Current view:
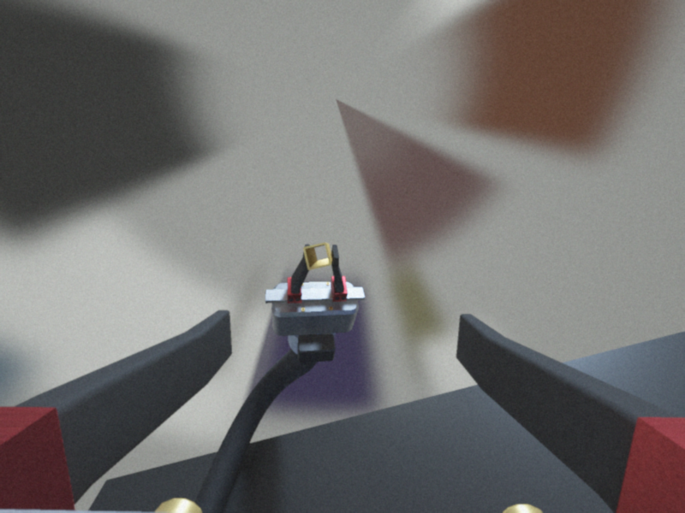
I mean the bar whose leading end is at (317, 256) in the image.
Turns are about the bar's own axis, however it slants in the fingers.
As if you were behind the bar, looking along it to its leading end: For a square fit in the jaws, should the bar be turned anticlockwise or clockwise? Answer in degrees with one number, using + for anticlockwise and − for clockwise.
14
